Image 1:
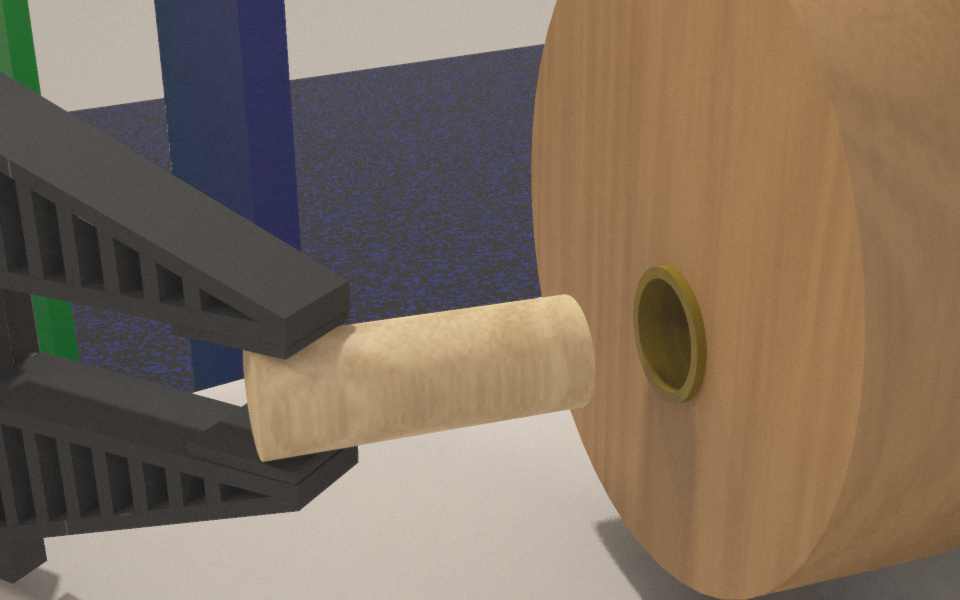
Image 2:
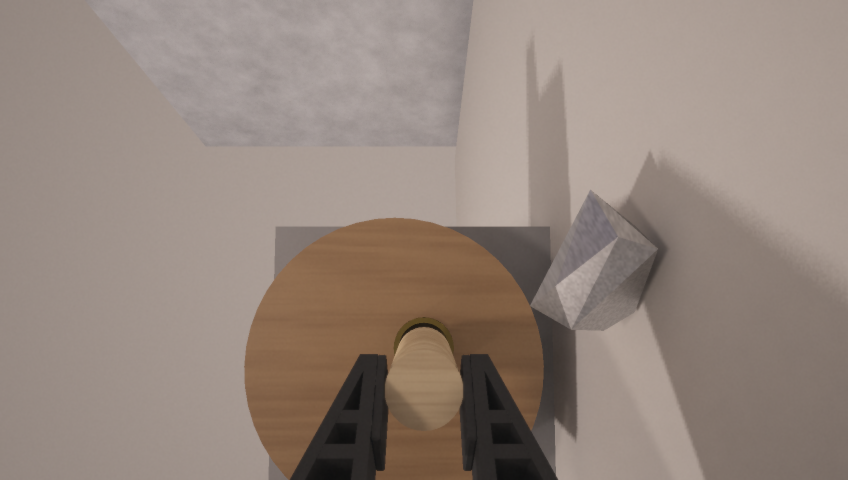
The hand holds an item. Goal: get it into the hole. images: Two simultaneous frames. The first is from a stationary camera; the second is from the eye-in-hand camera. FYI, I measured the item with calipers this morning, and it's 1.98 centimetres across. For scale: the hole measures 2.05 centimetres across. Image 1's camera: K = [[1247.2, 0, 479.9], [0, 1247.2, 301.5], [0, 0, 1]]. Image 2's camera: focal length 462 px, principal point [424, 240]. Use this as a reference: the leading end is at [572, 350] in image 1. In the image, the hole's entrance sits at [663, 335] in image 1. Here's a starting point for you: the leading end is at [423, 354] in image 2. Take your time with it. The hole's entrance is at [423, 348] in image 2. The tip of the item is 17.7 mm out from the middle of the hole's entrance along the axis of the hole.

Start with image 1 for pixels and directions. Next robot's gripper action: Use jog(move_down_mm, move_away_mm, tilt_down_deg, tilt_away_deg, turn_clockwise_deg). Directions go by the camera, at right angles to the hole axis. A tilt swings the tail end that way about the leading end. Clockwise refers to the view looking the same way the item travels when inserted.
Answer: jog(-0.2, 0.2, 0, 0, 0)
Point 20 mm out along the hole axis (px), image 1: [559, 351]
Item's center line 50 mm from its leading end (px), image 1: [285, 395]
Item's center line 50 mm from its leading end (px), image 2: [423, 385]
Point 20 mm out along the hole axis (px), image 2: [423, 356]
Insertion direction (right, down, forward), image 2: [0.00, 0.09, 1.00]
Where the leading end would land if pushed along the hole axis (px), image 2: [424, 347]
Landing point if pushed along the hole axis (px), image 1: [664, 336]
